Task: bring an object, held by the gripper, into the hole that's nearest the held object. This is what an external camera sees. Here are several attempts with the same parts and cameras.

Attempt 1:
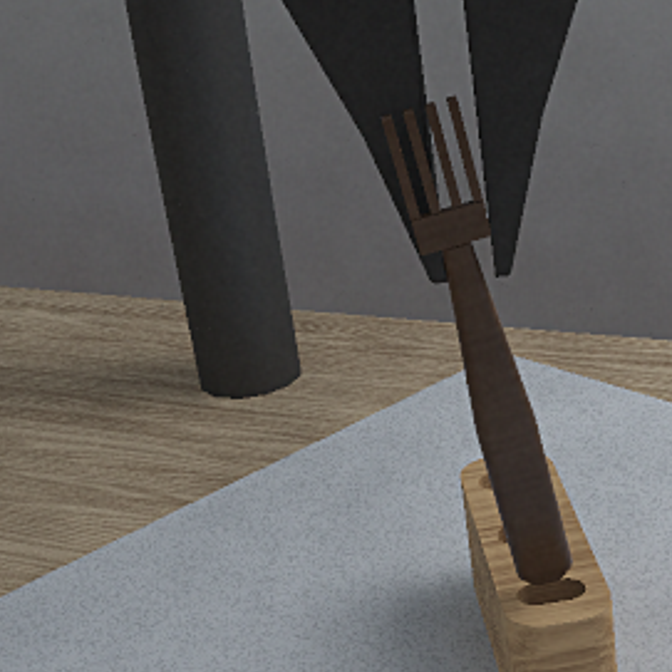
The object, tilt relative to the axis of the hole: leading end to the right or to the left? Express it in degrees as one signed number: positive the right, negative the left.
7.2
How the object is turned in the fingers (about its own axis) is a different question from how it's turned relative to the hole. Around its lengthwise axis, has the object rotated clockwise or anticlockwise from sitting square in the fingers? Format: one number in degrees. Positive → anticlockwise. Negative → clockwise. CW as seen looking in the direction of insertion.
8.4
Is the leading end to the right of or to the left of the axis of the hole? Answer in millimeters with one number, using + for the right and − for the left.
-0.7

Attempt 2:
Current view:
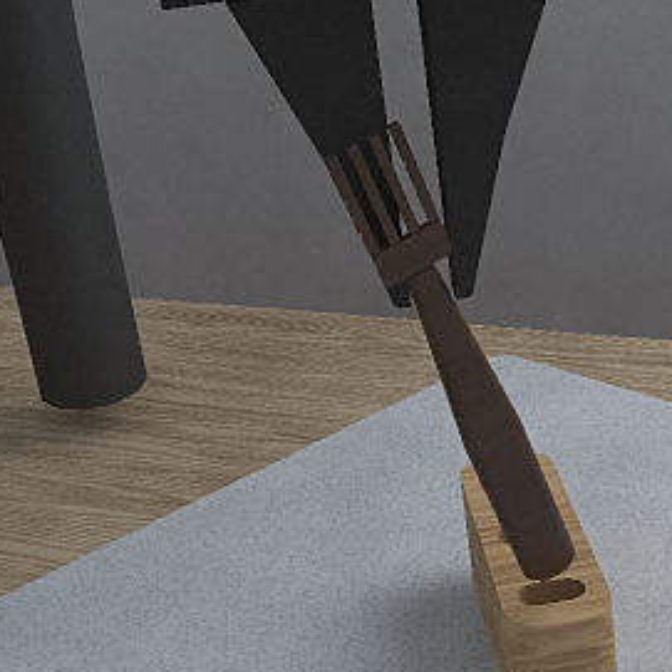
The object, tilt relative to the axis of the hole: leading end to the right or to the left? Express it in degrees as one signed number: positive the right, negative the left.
12.5
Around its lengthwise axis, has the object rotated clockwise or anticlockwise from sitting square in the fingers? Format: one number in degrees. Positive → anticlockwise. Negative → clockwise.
13.4
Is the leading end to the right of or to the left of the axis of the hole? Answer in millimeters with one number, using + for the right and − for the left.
1.1

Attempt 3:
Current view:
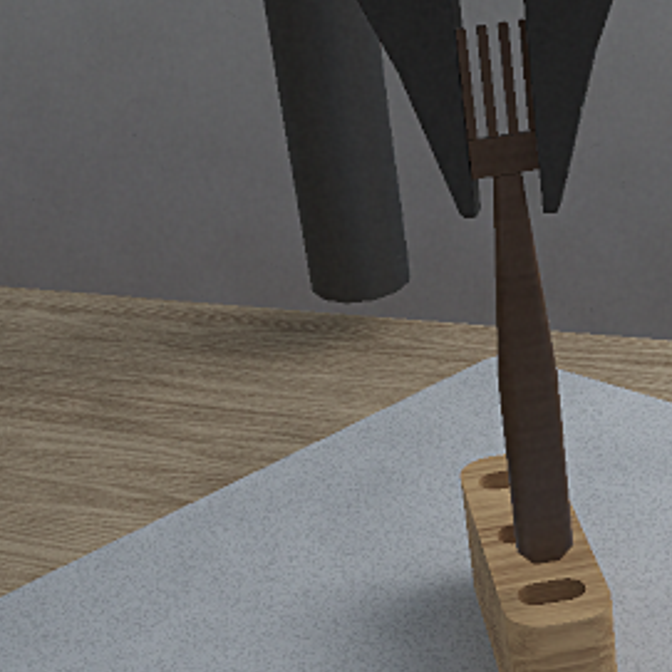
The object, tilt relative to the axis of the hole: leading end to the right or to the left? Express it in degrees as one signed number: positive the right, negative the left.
0.1
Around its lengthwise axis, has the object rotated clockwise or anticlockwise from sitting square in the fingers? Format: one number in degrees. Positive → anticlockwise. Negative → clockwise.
17.9
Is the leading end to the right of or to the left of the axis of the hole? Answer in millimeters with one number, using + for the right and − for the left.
-0.5

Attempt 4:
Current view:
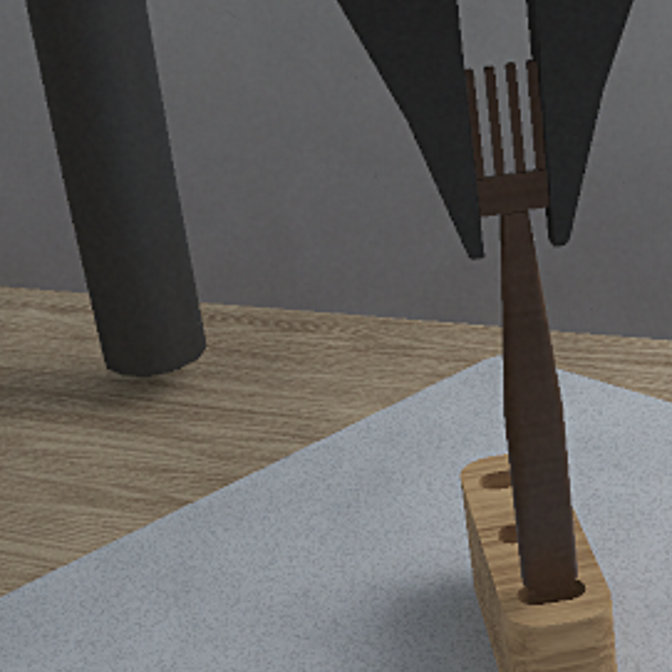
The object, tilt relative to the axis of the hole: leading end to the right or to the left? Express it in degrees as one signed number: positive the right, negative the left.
0.0
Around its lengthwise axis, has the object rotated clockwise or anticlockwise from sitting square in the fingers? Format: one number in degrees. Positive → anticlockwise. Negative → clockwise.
0.0
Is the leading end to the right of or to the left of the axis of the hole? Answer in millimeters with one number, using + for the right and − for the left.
0.0

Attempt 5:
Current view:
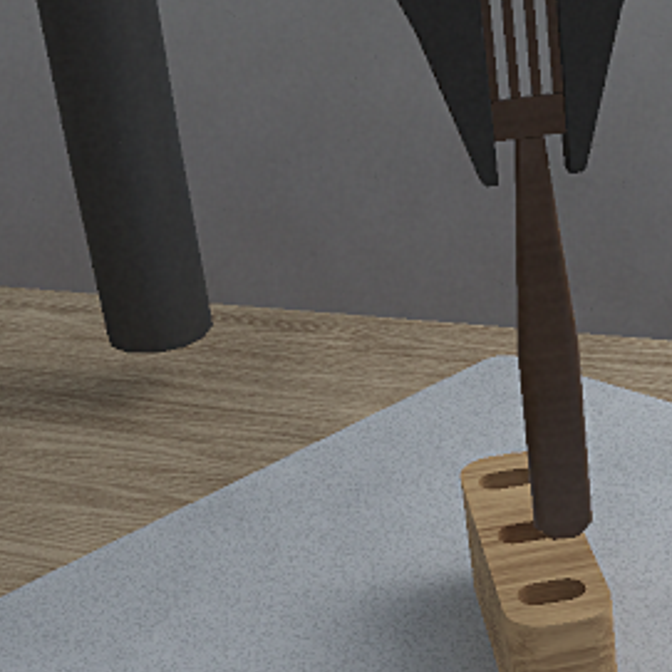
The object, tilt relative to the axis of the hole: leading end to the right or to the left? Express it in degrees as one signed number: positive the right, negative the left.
-0.2
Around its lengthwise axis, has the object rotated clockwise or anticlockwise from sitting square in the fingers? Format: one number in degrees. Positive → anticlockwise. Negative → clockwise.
-3.4
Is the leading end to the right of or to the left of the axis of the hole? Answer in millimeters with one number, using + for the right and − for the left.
5.4
